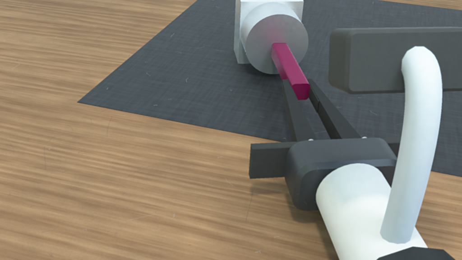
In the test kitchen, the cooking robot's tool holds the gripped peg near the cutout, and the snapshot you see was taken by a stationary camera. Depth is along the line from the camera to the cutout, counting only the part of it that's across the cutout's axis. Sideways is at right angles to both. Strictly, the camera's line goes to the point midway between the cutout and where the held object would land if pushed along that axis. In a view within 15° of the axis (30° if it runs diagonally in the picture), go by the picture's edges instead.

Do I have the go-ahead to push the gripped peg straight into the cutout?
Yes. It's lined up and straight, so push it straight in.
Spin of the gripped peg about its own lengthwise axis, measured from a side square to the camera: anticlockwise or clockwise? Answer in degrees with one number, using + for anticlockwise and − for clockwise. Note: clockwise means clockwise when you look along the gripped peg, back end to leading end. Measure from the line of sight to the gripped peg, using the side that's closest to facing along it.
-30
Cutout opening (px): (279, 50)
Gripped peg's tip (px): (279, 50)
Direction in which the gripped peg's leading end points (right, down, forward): [-0.12, -0.54, 0.83]
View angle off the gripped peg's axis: 27°
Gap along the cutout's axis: 0 mm
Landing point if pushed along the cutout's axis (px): (279, 50)
